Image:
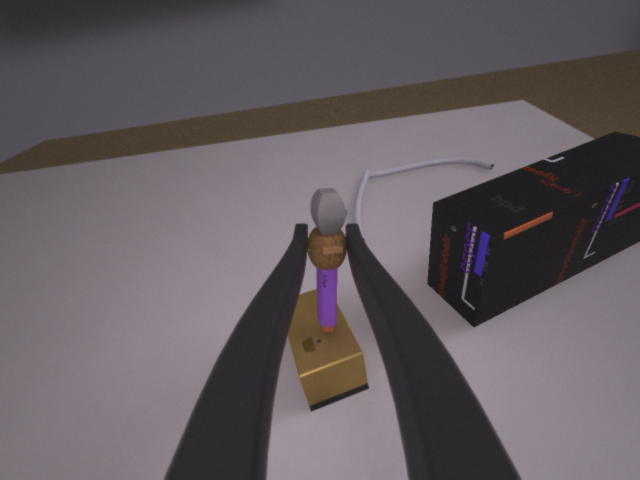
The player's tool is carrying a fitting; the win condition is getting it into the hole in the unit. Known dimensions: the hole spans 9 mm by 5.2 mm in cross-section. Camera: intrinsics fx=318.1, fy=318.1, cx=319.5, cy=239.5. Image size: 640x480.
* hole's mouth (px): (308, 345)
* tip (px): (326, 327)
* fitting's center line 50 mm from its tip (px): (327, 234)
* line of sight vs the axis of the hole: 41°
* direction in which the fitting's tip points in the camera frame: [0.00, 0.92, 0.40]
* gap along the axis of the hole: 0.2 cm
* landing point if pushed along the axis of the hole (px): (326, 329)
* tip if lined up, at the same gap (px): (307, 343)
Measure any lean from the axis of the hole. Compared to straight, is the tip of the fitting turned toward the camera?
Yes
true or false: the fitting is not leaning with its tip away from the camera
true
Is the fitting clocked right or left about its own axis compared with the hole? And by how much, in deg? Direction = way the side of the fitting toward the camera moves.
left, 2°
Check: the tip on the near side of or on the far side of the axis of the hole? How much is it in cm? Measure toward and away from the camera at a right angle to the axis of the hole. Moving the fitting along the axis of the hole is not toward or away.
far side, 0.6 cm
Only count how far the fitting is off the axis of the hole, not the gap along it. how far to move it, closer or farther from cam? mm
closer, 6 mm
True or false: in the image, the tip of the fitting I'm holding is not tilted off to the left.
False
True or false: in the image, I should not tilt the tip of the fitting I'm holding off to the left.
True
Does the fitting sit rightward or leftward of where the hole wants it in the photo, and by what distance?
Rightward, 11 mm
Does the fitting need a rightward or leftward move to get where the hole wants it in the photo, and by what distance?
Leftward, 11 mm
